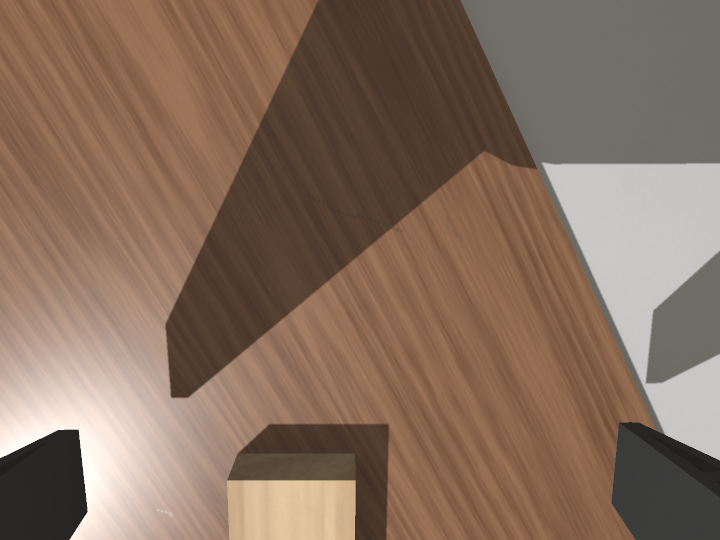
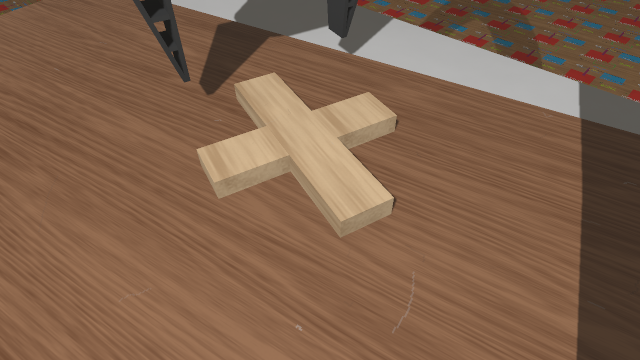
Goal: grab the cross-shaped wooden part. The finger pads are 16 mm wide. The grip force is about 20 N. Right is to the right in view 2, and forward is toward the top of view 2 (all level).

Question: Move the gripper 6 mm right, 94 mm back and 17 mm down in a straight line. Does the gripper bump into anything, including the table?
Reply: Yes
